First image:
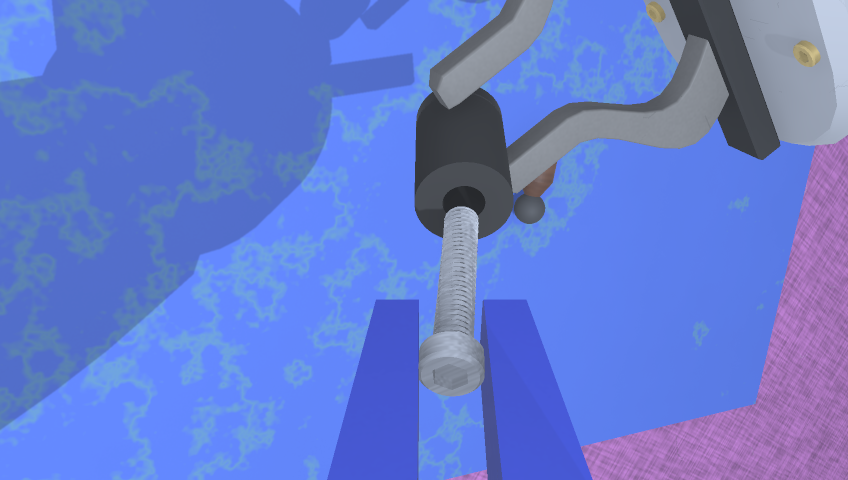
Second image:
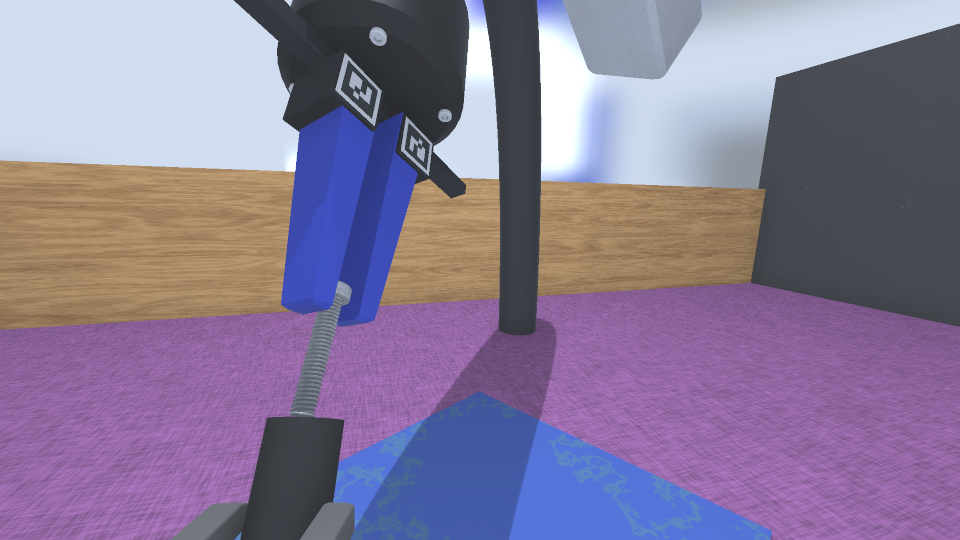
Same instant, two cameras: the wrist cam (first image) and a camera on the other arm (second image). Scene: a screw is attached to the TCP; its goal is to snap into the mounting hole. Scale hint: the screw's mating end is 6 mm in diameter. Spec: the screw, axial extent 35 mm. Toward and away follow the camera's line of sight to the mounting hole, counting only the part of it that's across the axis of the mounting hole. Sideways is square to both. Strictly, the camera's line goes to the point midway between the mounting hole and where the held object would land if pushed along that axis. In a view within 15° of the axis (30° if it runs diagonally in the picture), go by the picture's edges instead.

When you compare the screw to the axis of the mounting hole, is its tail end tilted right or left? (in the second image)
right
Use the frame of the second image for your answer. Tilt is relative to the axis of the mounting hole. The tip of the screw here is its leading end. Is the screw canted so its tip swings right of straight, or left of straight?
Left
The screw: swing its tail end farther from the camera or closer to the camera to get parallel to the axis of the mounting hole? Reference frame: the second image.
closer
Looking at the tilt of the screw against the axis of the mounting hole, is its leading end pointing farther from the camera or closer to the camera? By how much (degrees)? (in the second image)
closer, 2°
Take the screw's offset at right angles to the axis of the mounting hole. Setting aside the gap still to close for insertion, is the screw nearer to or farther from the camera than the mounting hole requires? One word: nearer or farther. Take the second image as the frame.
farther
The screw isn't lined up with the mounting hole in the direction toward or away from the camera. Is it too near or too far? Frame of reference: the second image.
Too far
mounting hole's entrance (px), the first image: (463, 203)
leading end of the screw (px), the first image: (461, 219)
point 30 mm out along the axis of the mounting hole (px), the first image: (471, 332)
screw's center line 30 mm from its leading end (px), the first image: (452, 347)
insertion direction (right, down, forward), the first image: [0.00, -0.64, 0.77]
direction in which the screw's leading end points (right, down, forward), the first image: [0.08, -0.63, 0.77]
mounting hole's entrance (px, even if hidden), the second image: (306, 419)
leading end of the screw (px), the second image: (301, 415)
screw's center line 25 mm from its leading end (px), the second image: (326, 319)
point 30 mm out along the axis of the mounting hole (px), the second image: (328, 301)
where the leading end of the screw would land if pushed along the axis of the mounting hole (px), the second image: (300, 420)
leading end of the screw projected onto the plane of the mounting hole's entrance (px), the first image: (461, 215)
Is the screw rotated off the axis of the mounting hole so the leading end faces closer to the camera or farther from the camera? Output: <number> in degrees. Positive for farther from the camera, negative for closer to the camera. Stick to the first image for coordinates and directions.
1
